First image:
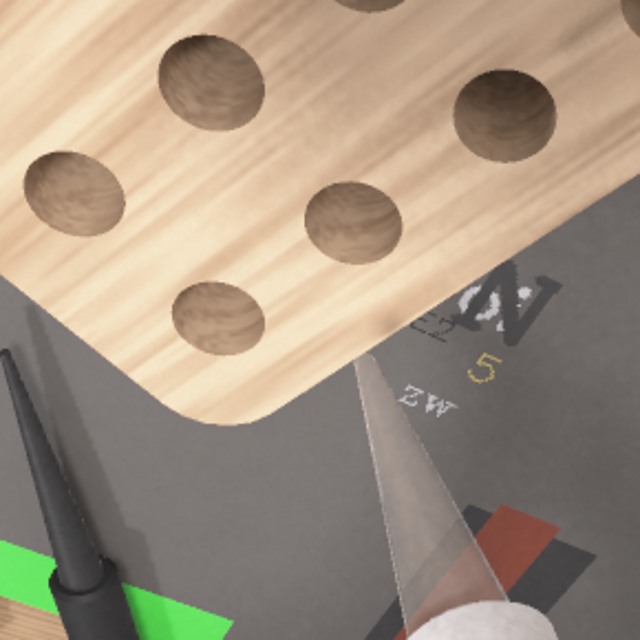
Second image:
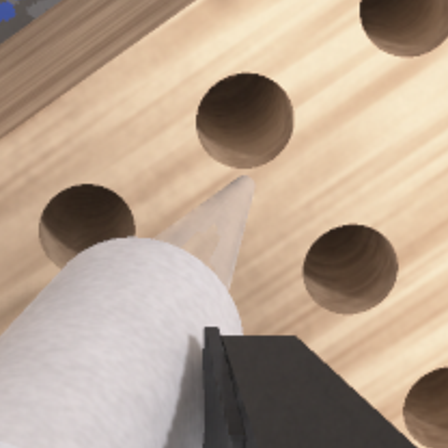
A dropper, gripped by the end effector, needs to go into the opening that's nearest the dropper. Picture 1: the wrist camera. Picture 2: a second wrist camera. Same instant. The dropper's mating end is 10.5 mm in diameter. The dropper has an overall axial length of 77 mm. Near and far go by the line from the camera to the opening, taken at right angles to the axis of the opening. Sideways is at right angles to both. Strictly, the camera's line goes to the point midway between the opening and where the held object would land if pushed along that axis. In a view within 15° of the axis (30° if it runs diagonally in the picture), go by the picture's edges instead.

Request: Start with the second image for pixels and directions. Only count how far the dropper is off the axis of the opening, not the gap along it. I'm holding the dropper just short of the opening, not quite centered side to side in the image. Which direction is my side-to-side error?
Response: Leftward.

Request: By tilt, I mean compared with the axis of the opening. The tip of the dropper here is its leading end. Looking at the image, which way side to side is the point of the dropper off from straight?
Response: Right

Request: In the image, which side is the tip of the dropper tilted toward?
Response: Right

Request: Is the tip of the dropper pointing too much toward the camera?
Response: No

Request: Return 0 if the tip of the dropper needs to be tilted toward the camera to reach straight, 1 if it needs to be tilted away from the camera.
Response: 0

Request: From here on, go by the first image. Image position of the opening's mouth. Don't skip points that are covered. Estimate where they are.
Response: (353, 224)

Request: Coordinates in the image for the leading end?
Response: (364, 361)

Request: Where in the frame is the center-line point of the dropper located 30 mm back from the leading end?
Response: (438, 565)

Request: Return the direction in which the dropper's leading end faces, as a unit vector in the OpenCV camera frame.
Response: [-0.29, -0.74, 0.61]

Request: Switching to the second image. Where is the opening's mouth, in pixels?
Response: (245, 121)

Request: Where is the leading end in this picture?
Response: (244, 185)

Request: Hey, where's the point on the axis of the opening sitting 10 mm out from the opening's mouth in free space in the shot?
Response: (255, 145)

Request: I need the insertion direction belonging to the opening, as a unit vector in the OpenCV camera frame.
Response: [-0.02, -0.30, 0.95]

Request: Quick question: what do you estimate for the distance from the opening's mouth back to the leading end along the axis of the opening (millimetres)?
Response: 24 mm

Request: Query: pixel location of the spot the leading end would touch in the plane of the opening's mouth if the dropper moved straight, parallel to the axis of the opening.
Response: (220, 121)

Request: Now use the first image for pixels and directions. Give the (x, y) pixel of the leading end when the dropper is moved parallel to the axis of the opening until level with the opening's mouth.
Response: (377, 223)
